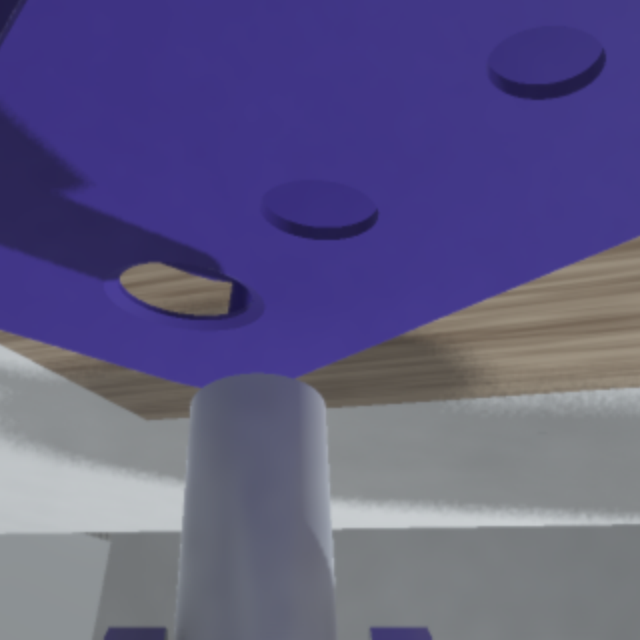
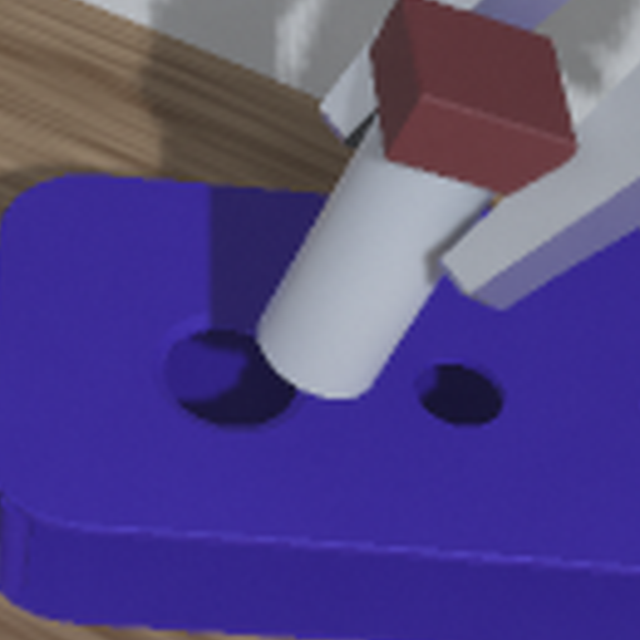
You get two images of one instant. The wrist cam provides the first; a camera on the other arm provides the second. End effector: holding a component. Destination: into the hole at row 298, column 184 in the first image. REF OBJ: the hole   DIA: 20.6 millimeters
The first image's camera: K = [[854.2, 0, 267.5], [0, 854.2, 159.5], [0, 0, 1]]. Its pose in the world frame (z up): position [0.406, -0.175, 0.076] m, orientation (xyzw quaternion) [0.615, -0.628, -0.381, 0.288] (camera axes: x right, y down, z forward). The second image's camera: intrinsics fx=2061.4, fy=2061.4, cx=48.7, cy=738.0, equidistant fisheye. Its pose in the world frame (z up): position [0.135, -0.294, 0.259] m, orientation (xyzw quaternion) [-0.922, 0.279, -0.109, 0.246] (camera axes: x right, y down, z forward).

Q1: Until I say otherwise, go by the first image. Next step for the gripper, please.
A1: Tilt the component's tail end 4.7° to the left and 13.1° further from the camera, pivoting on its tip. Shift the component 13 mm to the left and 5 mm further from the camera. Then guide it straight in.
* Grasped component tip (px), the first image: (257, 409)
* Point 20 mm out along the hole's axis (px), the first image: (161, 431)
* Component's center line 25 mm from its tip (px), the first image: (256, 605)
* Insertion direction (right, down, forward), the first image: [0.11, -0.83, 0.54]
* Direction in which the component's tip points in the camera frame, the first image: [0.00, -0.70, 0.72]
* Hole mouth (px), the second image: (231, 371)
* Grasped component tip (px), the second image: (317, 349)
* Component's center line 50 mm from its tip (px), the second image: (469, 100)
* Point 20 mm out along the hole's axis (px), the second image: (249, 281)
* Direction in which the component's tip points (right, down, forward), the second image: [-0.30, 0.51, 0.81]
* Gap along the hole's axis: 17 mm
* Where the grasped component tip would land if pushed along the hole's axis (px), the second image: (299, 422)
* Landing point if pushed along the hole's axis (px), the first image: (270, 297)
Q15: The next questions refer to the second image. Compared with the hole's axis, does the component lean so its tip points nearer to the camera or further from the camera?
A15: Nearer
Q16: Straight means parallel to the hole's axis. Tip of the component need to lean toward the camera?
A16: No
